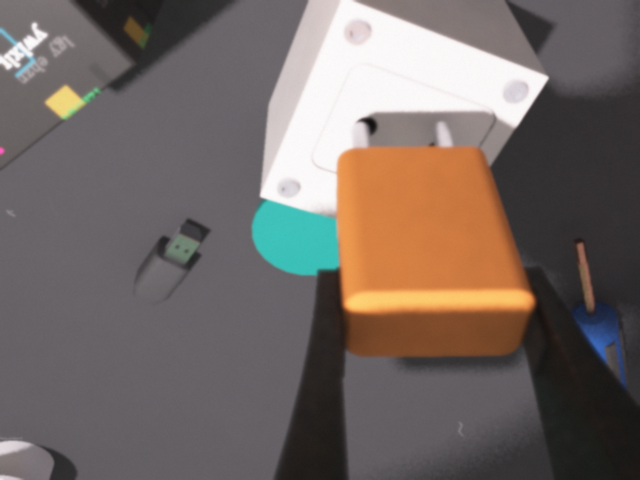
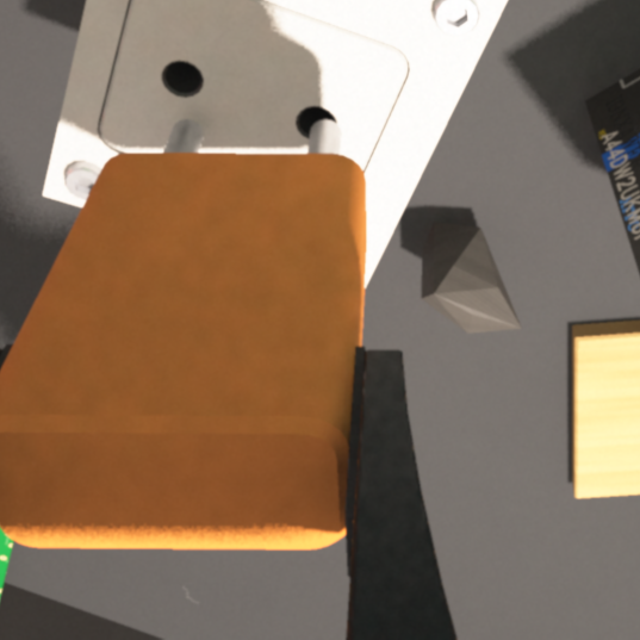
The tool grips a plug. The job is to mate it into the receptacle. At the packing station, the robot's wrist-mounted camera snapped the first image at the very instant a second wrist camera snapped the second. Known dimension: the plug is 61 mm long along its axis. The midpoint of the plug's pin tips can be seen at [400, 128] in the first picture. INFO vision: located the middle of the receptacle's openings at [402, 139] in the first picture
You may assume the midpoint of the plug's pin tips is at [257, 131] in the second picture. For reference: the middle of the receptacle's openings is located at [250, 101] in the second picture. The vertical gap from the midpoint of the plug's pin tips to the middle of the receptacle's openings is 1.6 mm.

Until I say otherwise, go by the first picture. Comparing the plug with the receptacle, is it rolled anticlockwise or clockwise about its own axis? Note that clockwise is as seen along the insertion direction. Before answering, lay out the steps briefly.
Across its leading end, its midline runs from [350, 129] to [449, 128]
Matched to the receptacle, that would run from [354, 113] to [443, 143]
So it's rolled about 21° anticlockwise
Answer: Anticlockwise
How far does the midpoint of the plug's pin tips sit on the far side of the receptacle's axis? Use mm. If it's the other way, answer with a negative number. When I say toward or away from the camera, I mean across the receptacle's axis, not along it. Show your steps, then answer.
The first picture: leading end at [400, 128], receptacle at [402, 139]
The second picture: leading end at [257, 131], receptacle at [250, 101]
Let g be the gap along the axis, d the offset away from the first picture's camera, and s the offset to the right in the first picture
s ≈ 0.0 mm
In the first picture it looks -2.4 mm out along the axis: 0.54 g + 0.84 d = -2.4
In the second picture it looks 3.7 mm out along the axis: 0.52 g - 0.74 d + 0.44 s = 3.7
Solving: g = 1.6 mm, d = -3.9 mm
Answer: -3.9
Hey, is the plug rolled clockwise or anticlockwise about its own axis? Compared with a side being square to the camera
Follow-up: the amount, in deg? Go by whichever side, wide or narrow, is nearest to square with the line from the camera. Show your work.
Across its leading end, its midline runs from [350, 129] to [449, 128]
Square to the camera, that would run from [351, 138] to [449, 118]
So it's rolled about 13° clockwise
Answer: 13 degrees clockwise
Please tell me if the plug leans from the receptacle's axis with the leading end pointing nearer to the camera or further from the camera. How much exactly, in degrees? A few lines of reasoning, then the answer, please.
If it were straight, the plug would be seen about 32° from end-on
It's seen about 34° from end-on
Its tail end leans 34 - 32 = 2° further from the camera, so its leading end points nearer to the camera
Answer: 2 degrees nearer
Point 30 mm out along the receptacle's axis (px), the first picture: [416, 216]
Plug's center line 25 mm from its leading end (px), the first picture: [412, 195]
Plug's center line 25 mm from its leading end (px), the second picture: [229, 238]
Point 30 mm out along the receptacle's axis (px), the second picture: [215, 236]
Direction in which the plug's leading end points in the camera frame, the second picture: [0.01, -0.54, 0.84]
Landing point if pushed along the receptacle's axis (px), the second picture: [259, 125]
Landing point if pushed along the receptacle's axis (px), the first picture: [399, 125]
